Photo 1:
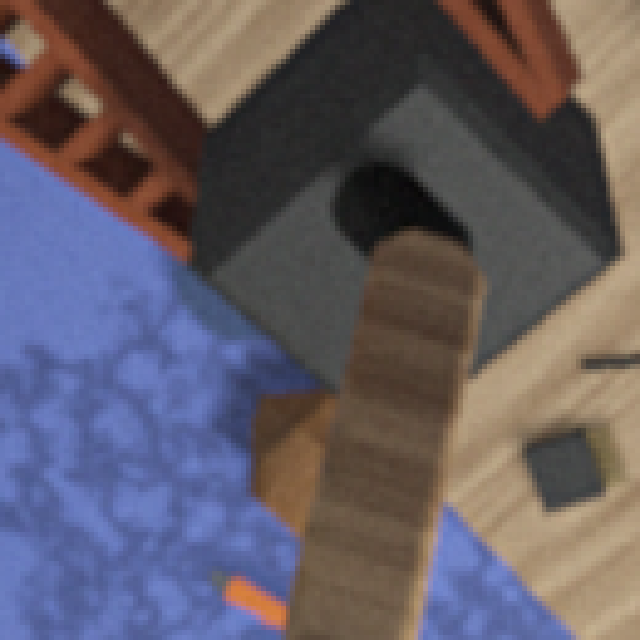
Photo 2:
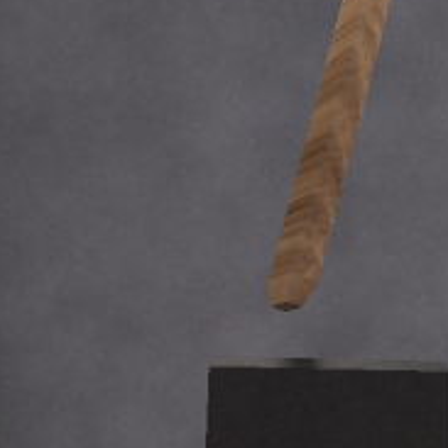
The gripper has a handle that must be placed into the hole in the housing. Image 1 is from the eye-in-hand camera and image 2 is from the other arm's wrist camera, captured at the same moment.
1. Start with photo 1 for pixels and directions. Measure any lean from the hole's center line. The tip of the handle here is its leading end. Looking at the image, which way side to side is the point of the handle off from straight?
Right
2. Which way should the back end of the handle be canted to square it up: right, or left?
It should be canted right.
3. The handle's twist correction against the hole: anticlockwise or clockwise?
The twist correction is clockwise.
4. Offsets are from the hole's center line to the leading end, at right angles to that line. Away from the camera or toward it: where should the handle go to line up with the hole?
Away from it
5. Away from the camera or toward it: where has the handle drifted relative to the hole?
Toward it
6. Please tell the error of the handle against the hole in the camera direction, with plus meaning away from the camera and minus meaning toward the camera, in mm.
-3.3 mm
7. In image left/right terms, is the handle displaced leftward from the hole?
No
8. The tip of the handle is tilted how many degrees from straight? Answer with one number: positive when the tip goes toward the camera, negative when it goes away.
+8.2°
